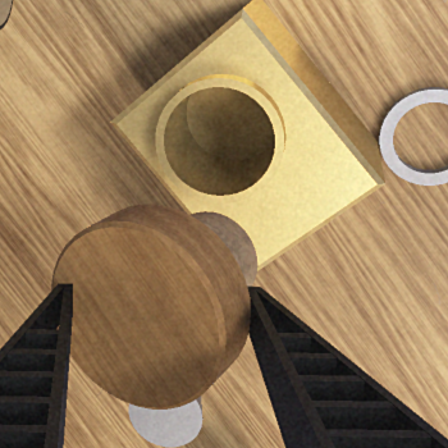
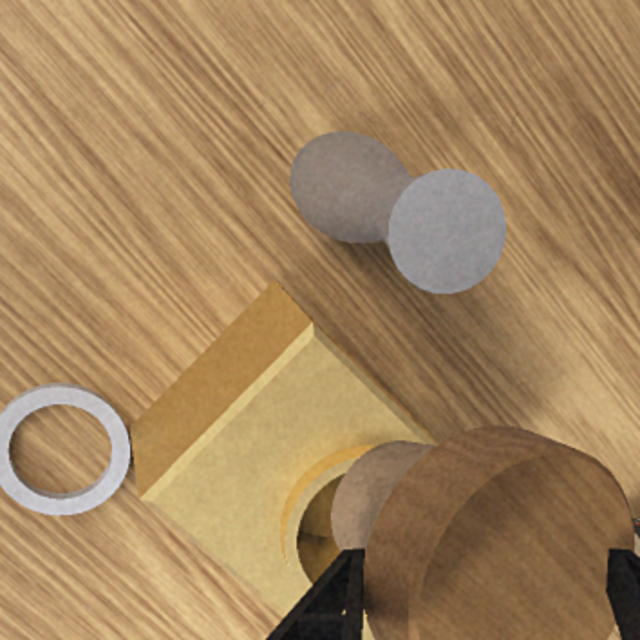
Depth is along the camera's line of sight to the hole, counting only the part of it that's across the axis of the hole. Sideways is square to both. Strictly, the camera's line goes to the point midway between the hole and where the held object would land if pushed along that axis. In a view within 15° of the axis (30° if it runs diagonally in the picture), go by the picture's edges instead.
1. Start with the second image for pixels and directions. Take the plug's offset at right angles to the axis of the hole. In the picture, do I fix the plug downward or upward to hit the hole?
Fix it downward in the picture.
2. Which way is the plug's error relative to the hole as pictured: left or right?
Left
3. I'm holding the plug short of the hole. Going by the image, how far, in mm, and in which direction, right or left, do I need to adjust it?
4 mm, right
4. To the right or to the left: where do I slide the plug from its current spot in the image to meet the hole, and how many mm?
To the right, 4 mm
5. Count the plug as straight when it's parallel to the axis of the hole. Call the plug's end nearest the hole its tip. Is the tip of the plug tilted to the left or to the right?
The tip is tilted to the left.
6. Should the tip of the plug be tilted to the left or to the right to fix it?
The tip should be tilted to the right.
